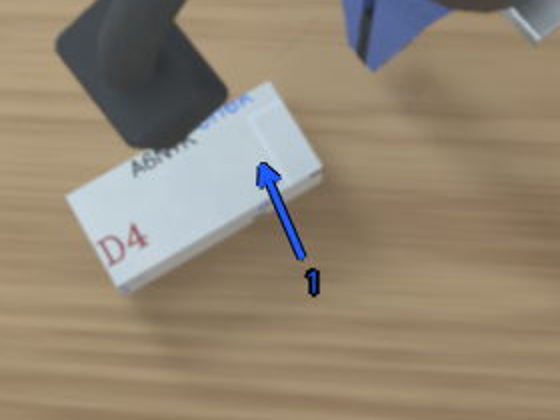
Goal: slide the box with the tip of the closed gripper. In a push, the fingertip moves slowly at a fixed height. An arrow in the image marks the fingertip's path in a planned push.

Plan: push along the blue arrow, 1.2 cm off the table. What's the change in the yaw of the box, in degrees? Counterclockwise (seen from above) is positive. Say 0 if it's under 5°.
25

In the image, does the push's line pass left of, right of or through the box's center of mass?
Right of it

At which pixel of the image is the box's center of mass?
(196, 188)

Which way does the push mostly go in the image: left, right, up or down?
up

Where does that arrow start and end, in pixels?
From (301, 256) to (262, 166)
